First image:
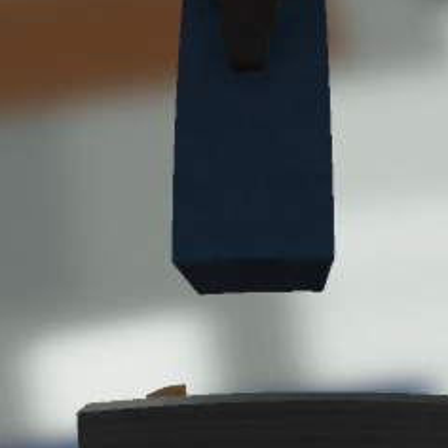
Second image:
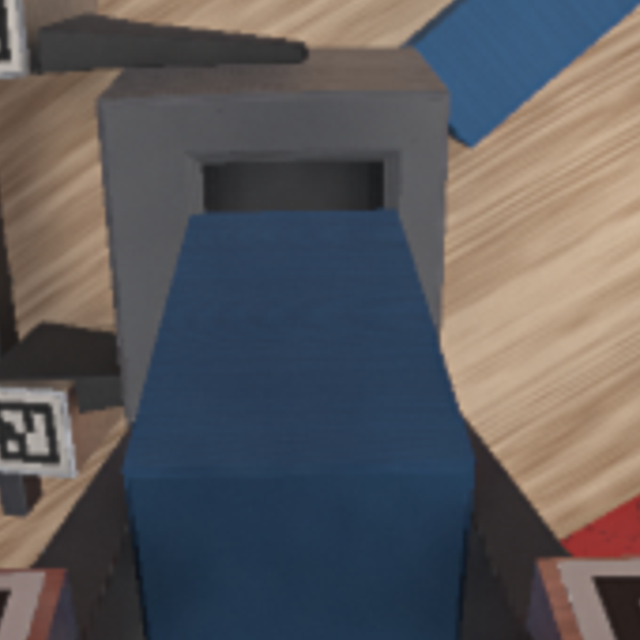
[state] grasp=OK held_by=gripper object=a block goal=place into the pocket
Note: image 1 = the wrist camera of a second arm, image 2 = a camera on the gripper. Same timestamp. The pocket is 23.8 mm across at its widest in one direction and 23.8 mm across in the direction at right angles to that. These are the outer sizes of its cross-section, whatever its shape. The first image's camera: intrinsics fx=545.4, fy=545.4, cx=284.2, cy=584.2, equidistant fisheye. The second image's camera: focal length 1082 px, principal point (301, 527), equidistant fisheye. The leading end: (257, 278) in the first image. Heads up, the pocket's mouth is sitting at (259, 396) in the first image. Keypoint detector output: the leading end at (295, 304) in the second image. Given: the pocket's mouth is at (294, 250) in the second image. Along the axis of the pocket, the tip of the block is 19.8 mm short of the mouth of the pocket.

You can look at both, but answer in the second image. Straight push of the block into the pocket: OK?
Yes. It's lined up and straight, so push it straight in.
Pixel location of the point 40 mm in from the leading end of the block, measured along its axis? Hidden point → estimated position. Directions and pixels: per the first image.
(256, 79)
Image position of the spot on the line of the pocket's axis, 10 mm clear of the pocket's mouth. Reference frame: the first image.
(258, 336)
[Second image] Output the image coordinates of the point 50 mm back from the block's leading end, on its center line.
(300, 550)
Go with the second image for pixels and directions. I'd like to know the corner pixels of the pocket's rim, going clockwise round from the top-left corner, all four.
(200, 167), (385, 163), (382, 330), (210, 334)
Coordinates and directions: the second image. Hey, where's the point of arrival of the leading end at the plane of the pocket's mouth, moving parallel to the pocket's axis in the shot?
(294, 250)
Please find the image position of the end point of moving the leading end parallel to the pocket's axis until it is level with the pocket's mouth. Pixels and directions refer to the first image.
(259, 396)
